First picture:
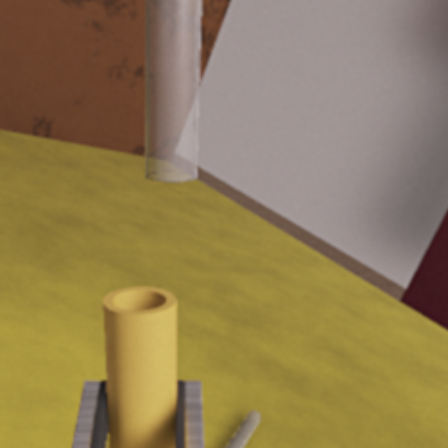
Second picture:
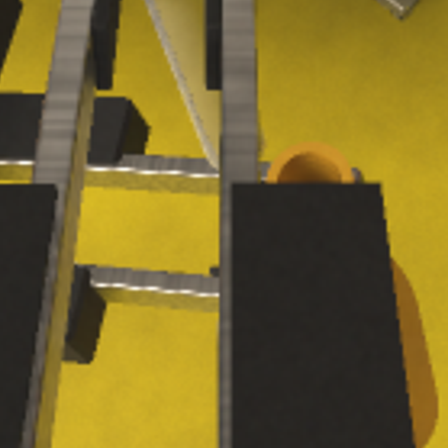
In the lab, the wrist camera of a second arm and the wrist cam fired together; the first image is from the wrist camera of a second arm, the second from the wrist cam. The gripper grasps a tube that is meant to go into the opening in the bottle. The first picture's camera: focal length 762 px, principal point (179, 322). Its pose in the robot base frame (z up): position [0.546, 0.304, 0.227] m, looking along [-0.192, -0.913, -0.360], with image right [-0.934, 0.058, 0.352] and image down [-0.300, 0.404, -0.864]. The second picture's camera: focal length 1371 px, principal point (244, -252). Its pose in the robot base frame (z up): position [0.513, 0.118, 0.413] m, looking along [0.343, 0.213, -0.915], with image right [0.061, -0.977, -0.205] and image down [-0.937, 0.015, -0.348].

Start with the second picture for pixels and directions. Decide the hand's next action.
Shift the tube 9 mm to the right and 3 mm further from the camera. Then slide it straight in.
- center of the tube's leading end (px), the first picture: (170, 176)
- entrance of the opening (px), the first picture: (139, 300)
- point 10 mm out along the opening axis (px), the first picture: (138, 254)
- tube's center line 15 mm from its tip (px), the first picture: (171, 91)
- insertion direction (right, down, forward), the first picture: [0.00, 0.91, 0.40]
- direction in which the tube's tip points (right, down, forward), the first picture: [-0.02, 0.93, 0.38]
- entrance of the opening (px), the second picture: (309, 183)
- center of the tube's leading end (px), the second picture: (235, 144)
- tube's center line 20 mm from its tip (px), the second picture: (214, 84)
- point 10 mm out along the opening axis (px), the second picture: (301, 157)
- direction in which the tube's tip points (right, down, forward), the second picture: [0.14, 0.64, 0.75]
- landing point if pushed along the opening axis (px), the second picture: (263, 216)
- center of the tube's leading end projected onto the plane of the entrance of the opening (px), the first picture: (171, 313)
